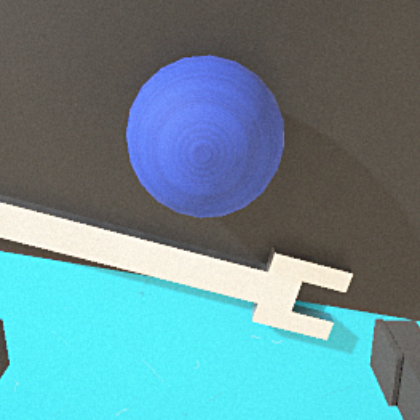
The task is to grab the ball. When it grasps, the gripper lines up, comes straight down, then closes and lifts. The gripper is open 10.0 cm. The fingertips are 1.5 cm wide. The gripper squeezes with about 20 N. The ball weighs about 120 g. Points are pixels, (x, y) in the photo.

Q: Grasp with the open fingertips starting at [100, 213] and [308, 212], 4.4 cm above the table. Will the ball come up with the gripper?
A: No.
